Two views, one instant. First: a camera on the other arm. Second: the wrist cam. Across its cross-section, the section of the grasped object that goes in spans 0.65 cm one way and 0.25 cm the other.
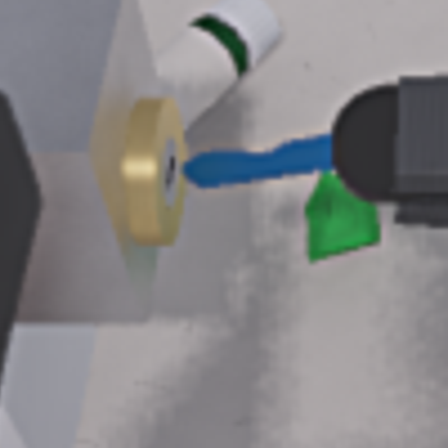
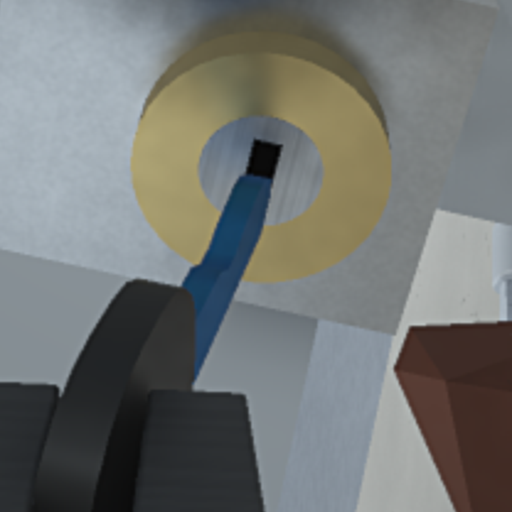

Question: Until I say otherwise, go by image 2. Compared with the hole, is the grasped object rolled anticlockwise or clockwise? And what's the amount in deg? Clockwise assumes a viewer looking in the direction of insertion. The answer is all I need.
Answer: 9° anticlockwise
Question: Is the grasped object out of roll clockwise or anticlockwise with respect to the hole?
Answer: anticlockwise
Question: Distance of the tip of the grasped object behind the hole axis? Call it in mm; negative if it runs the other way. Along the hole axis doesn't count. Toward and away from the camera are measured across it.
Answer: 0.1
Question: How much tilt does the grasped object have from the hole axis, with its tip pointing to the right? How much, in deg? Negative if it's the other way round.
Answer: 11
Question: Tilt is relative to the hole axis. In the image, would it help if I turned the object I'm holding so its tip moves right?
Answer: No
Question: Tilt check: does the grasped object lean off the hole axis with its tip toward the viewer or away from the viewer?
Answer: away
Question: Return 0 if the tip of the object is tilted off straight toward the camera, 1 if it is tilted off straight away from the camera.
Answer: 1
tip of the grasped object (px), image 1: (184,172)
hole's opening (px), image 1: (170,171)
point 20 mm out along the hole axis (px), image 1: (285,171)
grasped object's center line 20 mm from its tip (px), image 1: (294,156)
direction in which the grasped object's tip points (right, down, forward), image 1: [-0.97, 0.14, 0.18]
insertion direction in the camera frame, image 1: [-1.00, 0.00, 0.03]
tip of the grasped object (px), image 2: (258,185)
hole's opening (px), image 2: (260,171)
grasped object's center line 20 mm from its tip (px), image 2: (198,307)
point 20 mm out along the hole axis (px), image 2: (249,303)
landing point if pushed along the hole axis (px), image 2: (259,172)
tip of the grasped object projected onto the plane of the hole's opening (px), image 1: (170,172)
